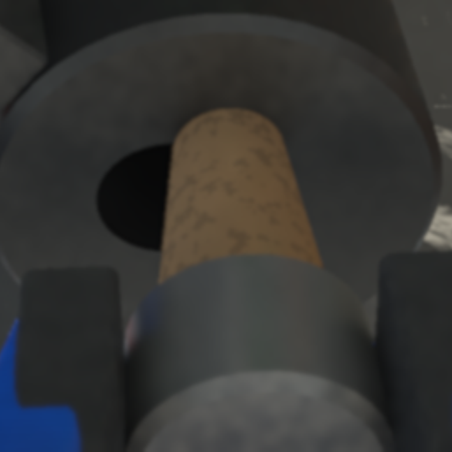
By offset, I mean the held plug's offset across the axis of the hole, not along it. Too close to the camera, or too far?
Too close.
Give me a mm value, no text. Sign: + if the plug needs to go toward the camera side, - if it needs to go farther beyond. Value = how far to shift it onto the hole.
-6.2
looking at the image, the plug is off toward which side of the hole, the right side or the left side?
the right side
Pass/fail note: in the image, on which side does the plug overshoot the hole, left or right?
Right
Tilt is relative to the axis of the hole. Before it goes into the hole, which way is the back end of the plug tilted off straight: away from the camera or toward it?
The back end is tilted 2° toward the camera.
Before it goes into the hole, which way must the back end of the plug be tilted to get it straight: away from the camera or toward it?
The back end must be tilted 2° away from the camera.
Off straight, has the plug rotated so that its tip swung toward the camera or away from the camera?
Away from the camera
